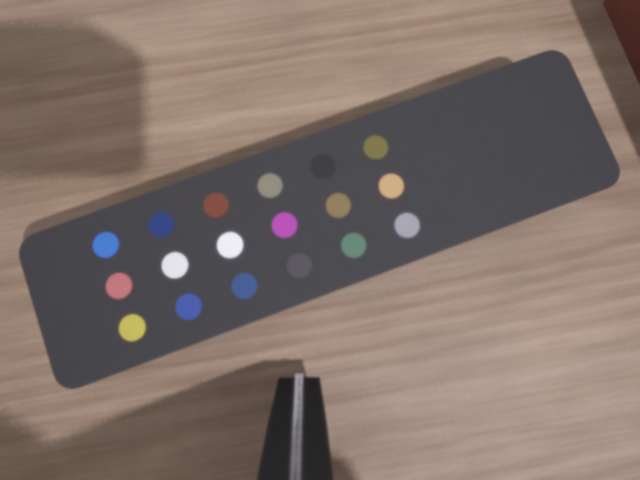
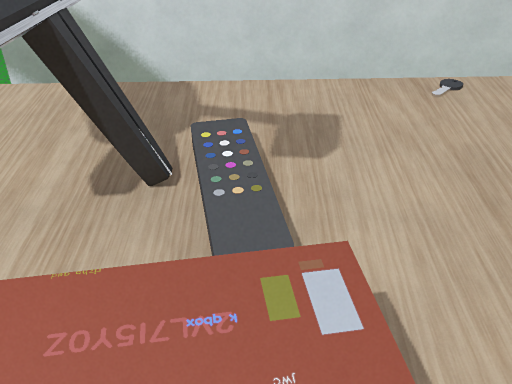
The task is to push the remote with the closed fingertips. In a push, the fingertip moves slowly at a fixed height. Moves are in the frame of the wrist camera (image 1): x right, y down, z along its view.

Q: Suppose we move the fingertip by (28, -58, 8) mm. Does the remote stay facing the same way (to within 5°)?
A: No.

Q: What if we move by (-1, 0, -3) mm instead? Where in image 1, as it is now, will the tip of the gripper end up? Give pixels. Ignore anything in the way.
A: (296, 401)
